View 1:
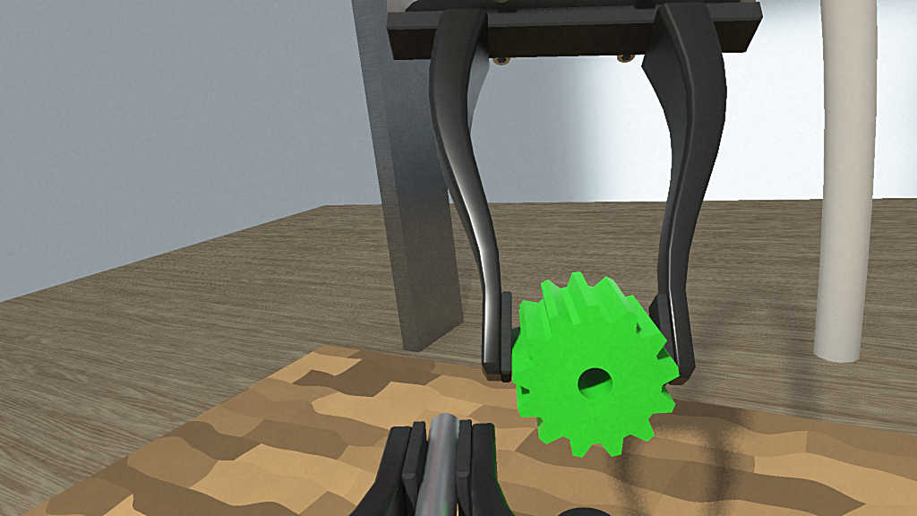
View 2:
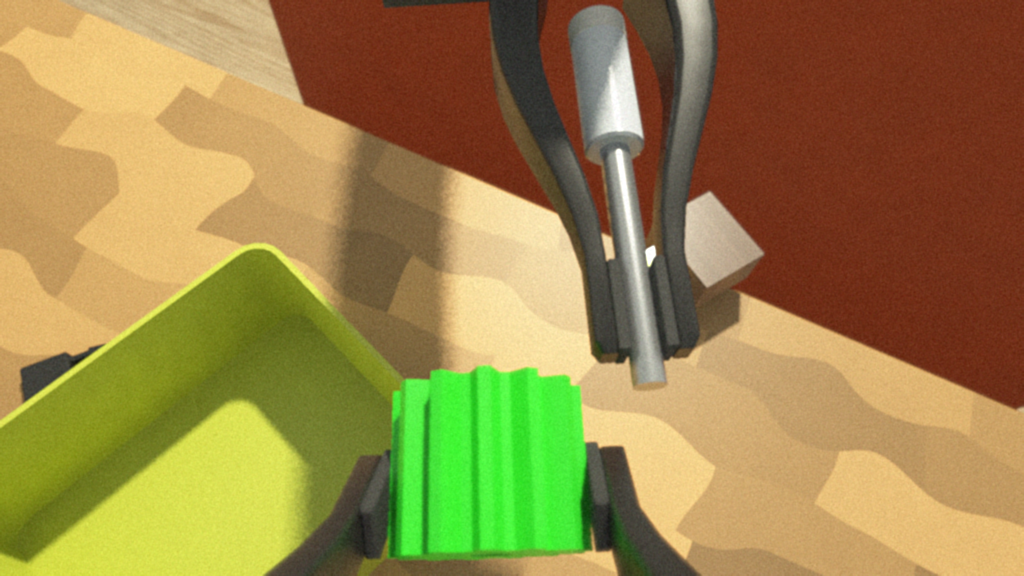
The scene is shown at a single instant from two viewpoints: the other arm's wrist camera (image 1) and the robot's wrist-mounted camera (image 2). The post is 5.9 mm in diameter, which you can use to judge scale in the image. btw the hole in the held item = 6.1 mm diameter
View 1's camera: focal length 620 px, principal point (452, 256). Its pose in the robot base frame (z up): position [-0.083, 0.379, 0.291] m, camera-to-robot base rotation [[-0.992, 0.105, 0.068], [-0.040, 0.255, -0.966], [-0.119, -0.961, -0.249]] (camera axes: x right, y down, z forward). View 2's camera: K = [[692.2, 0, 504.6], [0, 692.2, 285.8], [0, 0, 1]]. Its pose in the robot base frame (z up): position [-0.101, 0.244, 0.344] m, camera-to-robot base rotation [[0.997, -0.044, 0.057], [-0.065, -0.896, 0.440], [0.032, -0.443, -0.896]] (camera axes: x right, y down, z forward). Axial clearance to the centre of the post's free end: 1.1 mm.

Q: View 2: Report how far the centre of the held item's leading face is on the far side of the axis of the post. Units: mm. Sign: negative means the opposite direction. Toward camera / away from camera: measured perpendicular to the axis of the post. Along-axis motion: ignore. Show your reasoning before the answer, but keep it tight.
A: View 2: leading end at (487, 392), post at (650, 386)
View 1: leading end at (595, 383), post at (445, 428)
Let g be the gap along the axis, d the offset away from view 2's camera, and s the offset to the right in view 2
s ≈ -26.3 mm
In view 2 it looks -2.0 mm out along the axis: 0.97 g + 0.24 d + 0.03 s = -2.0
In view 1 it looks 10.6 mm out along the axis: 0.47 g - 0.88 d - 0.07 s = 10.6
Solving: g = 1.1 mm, d = -9.4 mm
Answer: -9.4

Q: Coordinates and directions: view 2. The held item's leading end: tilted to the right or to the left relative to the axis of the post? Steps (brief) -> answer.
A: Leading end at (487, 392)
20 mm back along its center line: (490, 526)
If it were straight, that would be at (494, 526)
The difference has a component of 4.3 px to the left
At about 6.8 px/mm, that's 4.3 / 6.8 = 0.6 mm
Its back end leans asin(0.6 / 20) = 2° that way, so its leading end points to the right
Answer: Right

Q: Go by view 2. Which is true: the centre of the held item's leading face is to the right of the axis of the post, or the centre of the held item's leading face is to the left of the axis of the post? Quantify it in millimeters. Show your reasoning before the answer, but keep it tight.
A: Leading end at (487, 392), post at (650, 386)
Gap along the axis ≈ 1.1 mm
Pushed straight on, it lands at (487, 386)
Its miss has a component of 162.1 px to the left
Scale that way ≈ 6.16 px/mm
Offset = 162.1 / 6.16 = 26.3 mm
Answer: 26.3 mm left
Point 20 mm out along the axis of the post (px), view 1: (451, 382)
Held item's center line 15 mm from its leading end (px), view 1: (584, 352)
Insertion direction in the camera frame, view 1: [-0.04, 0.21, -0.98]
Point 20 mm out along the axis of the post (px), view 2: (669, 511)
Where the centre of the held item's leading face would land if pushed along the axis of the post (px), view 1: (596, 386)

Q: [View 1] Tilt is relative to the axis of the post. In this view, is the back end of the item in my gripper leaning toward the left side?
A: No

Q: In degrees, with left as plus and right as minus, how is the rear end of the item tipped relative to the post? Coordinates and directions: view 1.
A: -2°
